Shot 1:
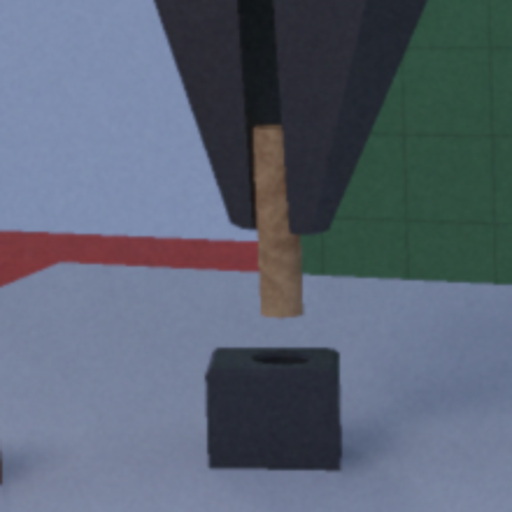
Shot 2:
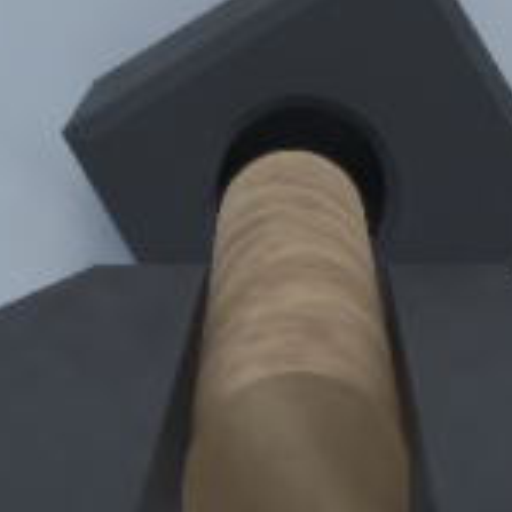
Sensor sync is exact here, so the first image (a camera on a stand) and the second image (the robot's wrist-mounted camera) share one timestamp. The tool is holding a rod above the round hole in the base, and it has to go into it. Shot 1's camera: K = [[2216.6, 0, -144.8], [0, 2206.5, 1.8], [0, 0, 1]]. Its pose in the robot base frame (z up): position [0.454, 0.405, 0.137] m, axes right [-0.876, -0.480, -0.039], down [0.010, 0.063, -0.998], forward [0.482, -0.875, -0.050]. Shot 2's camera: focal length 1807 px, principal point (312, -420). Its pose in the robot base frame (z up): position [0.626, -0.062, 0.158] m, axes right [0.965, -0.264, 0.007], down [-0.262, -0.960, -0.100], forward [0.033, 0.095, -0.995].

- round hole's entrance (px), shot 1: (282, 357)
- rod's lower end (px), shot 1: (282, 314)
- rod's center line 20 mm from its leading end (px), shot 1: (278, 229)
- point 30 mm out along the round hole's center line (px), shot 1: (278, 231)
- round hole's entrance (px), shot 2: (300, 197)
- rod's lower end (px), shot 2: (291, 226)
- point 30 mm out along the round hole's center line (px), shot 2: (300, 325)
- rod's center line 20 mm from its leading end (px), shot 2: (293, 317)
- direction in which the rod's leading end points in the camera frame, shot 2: [-0.02, 0.10, 0.99]
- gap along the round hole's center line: 11 mm
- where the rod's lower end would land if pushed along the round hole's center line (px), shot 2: (292, 188)
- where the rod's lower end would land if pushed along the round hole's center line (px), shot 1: (283, 358)

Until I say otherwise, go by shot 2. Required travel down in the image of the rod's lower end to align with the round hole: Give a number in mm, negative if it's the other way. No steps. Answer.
1

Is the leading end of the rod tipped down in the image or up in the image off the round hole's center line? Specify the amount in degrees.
0°

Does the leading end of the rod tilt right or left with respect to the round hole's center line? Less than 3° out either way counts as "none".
none

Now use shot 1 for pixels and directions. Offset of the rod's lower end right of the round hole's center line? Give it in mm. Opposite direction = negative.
0

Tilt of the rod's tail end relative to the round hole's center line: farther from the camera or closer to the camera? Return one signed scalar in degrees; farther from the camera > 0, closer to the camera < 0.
0
